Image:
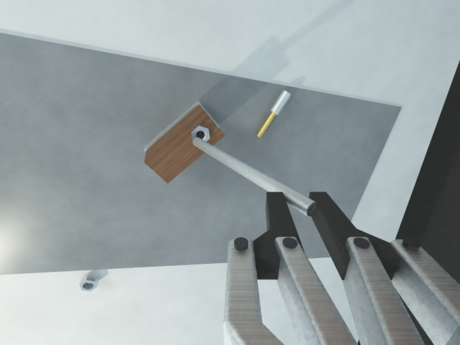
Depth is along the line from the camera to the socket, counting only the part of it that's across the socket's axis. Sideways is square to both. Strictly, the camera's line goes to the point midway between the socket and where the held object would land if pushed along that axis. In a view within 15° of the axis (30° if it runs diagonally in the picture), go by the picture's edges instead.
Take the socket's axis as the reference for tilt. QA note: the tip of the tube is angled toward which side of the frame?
Left
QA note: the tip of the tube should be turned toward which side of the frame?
Right
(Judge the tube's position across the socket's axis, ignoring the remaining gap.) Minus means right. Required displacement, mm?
-5 mm
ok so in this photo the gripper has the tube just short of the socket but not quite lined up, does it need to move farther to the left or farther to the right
farther to the right
